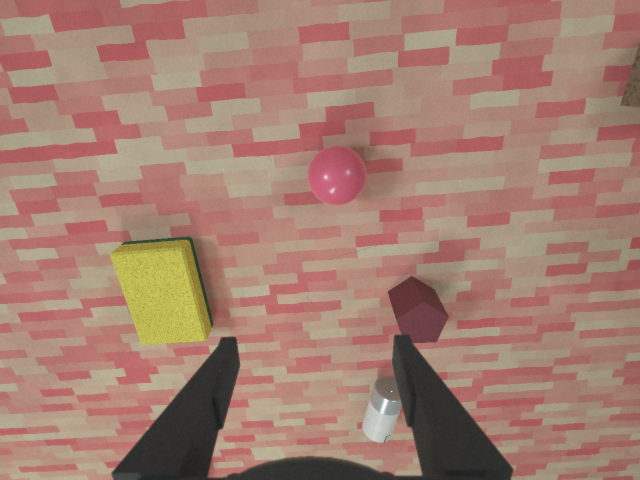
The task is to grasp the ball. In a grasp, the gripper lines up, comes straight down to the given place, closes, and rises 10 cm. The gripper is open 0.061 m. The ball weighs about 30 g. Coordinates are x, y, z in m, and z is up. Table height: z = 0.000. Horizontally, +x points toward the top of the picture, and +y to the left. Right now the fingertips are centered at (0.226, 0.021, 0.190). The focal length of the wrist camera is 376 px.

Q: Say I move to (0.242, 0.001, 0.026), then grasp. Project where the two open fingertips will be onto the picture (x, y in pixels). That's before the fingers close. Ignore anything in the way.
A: (304, 191) and (382, 190)

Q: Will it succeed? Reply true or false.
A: true
